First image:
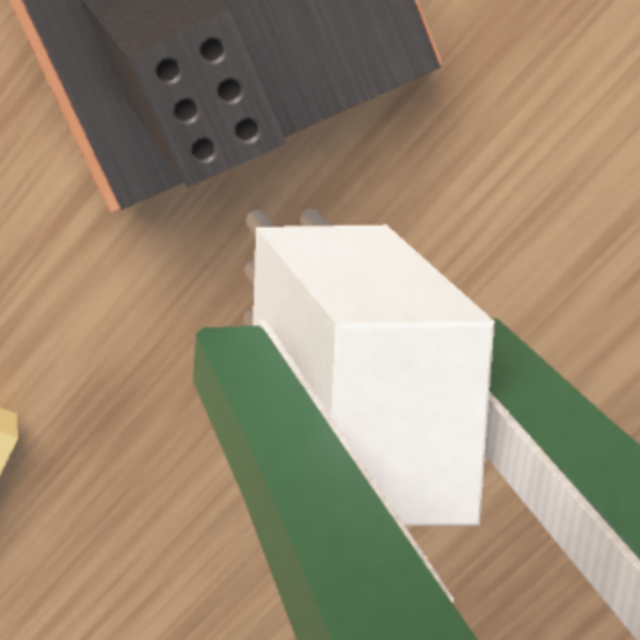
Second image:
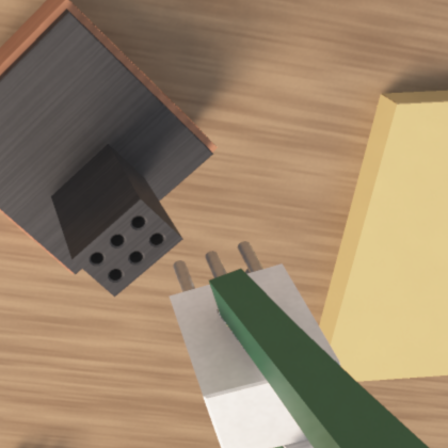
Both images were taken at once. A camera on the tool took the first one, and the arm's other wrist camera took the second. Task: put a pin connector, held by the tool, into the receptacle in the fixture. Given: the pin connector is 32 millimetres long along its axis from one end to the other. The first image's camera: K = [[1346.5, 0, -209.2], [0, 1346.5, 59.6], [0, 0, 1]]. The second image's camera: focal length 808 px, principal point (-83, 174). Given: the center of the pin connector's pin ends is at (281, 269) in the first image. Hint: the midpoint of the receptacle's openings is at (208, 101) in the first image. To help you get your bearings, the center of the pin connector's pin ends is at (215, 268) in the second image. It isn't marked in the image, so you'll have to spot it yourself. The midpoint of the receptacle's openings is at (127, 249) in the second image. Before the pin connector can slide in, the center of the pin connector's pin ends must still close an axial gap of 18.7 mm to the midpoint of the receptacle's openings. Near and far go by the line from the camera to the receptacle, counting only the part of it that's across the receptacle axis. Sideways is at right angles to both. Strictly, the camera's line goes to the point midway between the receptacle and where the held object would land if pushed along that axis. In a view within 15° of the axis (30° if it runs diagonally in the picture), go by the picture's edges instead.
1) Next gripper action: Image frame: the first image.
Swing the pin connector's rear end 3° right and 5° down in the image, pivoting on its tip. Roll it 24° counterclockwise, as seen from its rear end. Shift the pin connector 2.8 mm left and 10.9 mm up in the image. Then push it straight in.
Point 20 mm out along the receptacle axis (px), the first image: (269, 169)
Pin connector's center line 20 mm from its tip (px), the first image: (352, 356)
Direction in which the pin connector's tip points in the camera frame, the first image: [0.06, -0.21, 0.98]
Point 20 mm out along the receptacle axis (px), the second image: (154, 307)
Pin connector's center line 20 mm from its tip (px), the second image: (251, 349)
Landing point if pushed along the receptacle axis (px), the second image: (182, 218)
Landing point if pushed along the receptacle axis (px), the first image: (224, 194)
